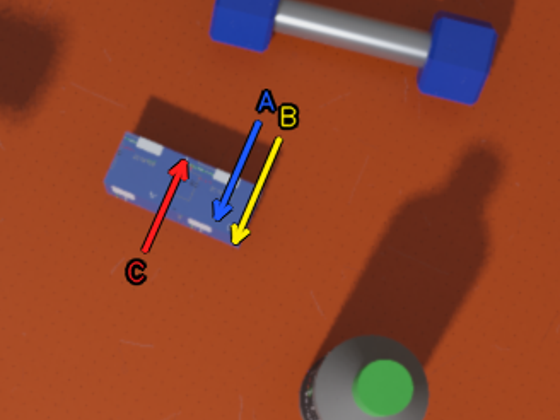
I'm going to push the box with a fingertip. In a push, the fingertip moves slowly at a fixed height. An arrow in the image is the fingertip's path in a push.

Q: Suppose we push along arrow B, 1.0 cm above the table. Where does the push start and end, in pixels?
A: From (279, 139) to (235, 241)

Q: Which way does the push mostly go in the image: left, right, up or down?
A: down

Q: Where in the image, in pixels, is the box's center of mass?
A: (183, 190)

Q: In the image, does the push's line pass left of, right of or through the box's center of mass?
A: Right of it

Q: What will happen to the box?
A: It slides, and turns clockwise by about 40° (seen from above).
